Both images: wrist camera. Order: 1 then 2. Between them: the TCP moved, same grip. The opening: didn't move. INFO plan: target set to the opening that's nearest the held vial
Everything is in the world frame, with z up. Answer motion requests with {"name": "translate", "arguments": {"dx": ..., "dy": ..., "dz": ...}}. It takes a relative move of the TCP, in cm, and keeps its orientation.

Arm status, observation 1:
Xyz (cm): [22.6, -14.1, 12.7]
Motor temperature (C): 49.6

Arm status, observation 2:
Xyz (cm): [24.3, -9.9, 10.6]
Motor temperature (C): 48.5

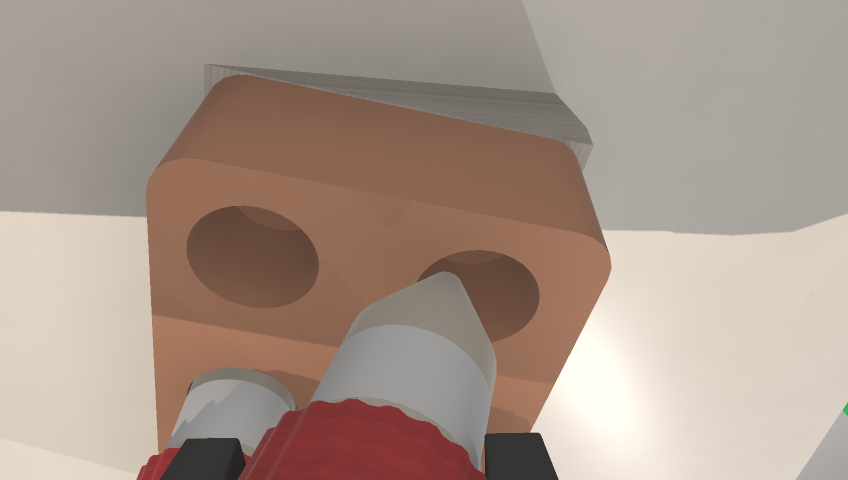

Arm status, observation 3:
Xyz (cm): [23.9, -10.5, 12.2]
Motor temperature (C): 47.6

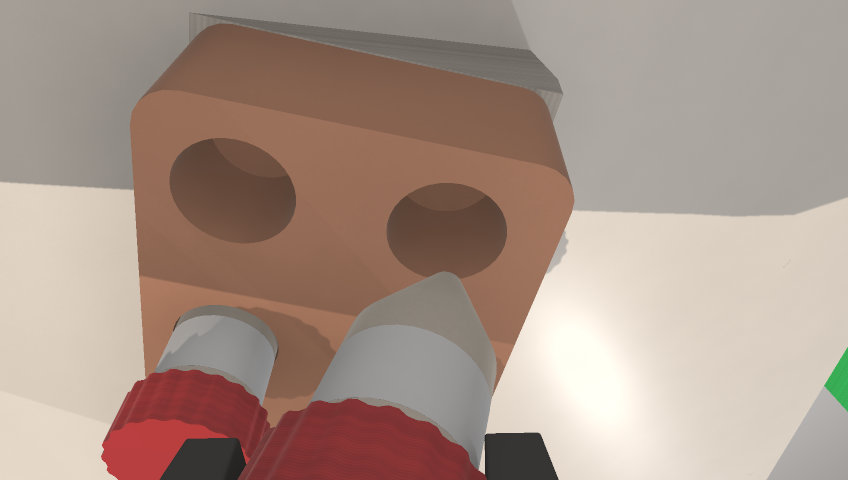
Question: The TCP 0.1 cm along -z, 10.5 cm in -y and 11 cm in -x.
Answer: {"name": "translate", "arguments": {"dx": -11.0, "dy": -10.5, "dz": -0.1}}
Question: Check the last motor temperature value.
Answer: 47.6 C
